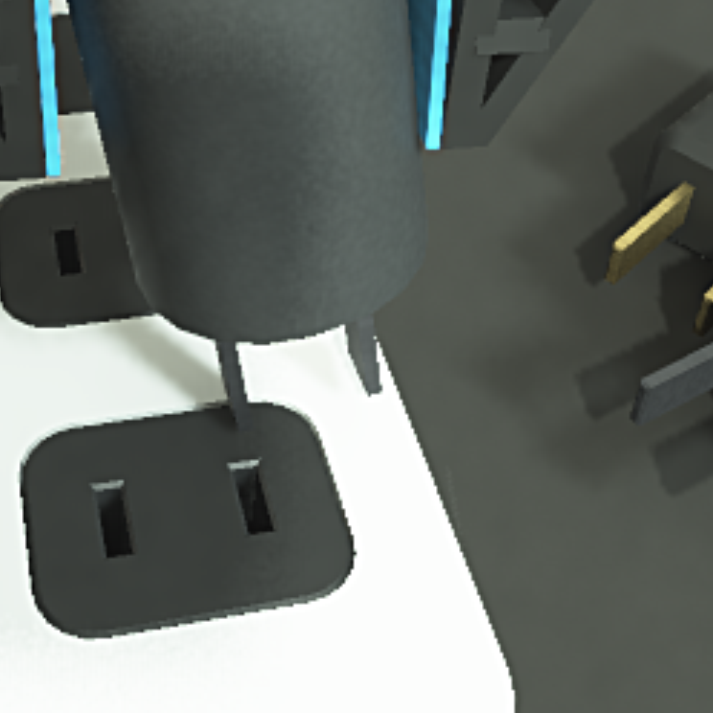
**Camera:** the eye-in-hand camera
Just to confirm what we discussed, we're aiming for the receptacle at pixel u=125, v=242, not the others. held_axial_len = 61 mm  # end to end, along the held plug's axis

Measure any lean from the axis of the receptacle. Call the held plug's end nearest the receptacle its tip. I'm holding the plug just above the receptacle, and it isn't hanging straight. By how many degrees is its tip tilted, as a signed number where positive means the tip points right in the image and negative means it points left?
11°
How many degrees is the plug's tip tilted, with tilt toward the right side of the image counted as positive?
11°
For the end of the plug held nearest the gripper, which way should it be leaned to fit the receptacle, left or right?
right
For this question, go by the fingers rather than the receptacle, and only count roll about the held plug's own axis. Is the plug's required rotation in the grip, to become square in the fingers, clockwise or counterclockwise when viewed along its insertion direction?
Clockwise
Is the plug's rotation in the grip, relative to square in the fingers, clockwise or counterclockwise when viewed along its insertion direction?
Counterclockwise
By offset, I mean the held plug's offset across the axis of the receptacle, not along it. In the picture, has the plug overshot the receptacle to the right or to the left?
It has overshot to the right.
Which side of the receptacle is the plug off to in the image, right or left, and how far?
Right, 18.7 mm
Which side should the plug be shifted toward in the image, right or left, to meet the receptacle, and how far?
Left, 18.7 mm
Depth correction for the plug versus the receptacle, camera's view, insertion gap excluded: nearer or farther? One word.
farther
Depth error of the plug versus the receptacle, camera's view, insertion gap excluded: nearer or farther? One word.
nearer
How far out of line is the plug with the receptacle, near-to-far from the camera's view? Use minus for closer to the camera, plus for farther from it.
-21.9 mm
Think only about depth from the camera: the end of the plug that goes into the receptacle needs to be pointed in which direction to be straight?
Away from the camera
